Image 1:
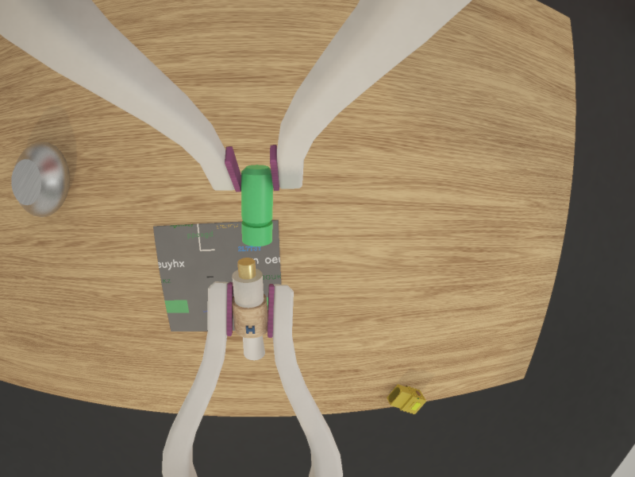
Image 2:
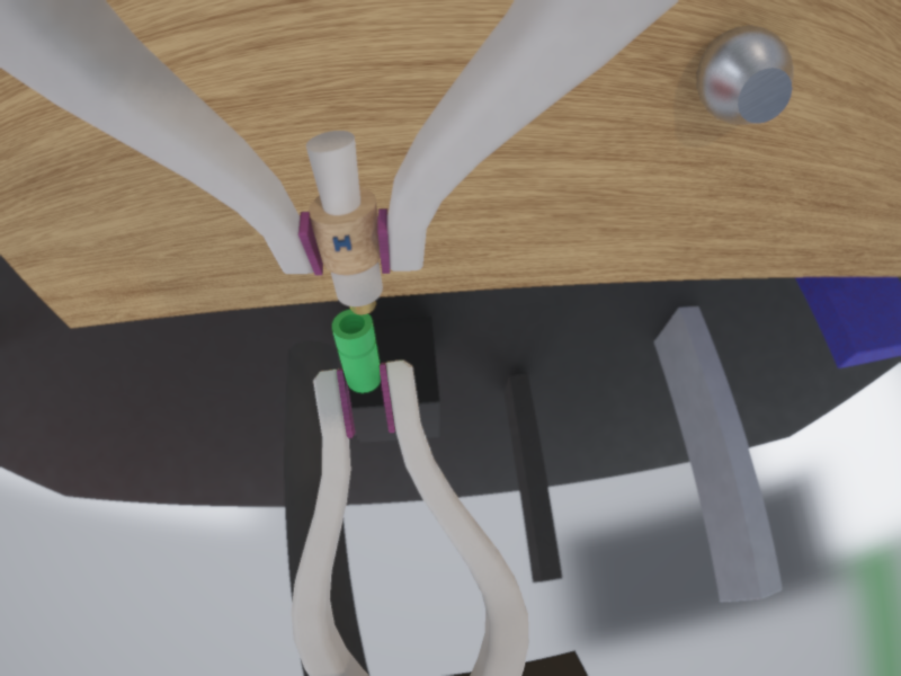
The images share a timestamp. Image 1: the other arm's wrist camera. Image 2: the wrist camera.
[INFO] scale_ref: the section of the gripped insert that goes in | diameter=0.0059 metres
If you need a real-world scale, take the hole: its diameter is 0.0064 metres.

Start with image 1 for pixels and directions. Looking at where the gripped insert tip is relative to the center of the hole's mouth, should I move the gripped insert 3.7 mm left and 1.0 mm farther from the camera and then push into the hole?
No. That move goes the wrong way. Move the gripped insert 3.7 mm right and 1.0 mm farther from the camera. Then push it straight in.

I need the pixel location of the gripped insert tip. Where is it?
x=246, y=261

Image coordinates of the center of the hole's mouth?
x=257, y=240

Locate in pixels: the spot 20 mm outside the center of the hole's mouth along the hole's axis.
x=258, y=291

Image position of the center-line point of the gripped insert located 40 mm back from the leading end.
x=254, y=350

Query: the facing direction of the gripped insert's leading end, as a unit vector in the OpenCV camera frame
[0.04, -0.91, -0.40]

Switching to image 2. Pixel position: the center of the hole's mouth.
x=352, y=323

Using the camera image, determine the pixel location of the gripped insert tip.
x=363, y=305

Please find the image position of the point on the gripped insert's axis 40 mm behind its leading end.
x=331, y=147

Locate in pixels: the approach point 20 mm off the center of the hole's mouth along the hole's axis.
x=339, y=261

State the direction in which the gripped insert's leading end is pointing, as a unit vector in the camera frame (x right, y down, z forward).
[0.02, 0.64, 0.77]

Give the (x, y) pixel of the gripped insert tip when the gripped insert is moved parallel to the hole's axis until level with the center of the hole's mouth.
x=366, y=326

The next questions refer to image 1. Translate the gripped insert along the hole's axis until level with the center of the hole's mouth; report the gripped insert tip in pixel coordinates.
x=245, y=241

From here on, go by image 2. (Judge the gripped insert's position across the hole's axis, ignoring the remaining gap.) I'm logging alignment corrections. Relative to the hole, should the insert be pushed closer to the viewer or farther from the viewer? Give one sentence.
It should be pushed farther from the viewer.

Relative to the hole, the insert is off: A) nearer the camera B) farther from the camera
A
